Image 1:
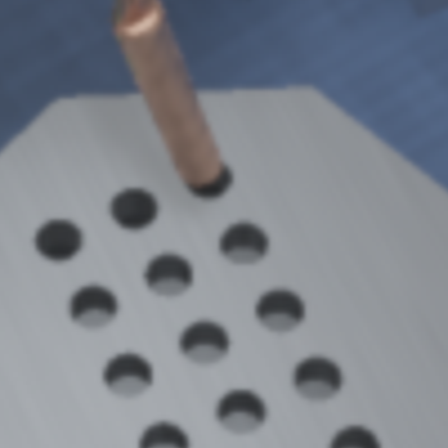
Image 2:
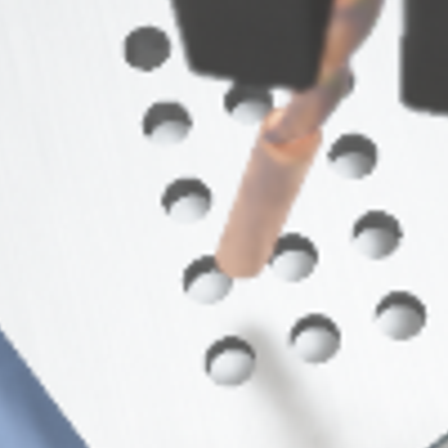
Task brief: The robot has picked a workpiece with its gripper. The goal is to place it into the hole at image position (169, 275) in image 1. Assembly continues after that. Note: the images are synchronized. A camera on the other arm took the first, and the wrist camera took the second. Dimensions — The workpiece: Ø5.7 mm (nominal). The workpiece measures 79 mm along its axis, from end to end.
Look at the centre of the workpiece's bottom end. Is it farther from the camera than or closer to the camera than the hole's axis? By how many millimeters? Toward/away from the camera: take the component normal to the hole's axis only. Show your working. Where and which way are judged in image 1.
Image 1: bottom at x=199, y=166, hole at x=169, y=275
Image 2: bottom at x=241, y=256, hole at x=292, y=257
Let g be the gap along the axis, d the offset away from image 1's camera, and s the offset to the right in image 1
s ≈ 3.8 mm
In image 1 it looks 12.8 mm out along the axis: 0.47 g + 0.89 d - 0.01 s = 12.8
In image 2 it looks 0.9 mm out along the axis: 0.3 g - 0.91 d + 0.3 s = 0.9
Solving: g = 16.5 mm, d = 5.7 mm
Answer: farther, 5.7 mm
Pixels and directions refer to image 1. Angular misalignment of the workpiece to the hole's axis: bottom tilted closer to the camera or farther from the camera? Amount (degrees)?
farther, 3°
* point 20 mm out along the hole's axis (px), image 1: x=167, y=195
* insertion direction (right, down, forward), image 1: [0.00, 0.38, 0.92]
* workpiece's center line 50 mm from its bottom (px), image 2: x=319, y=65
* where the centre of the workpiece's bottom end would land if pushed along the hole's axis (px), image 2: x=251, y=299
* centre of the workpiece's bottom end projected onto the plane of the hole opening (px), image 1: x=199, y=233
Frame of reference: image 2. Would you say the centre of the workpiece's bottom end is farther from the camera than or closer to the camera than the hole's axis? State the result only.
closer
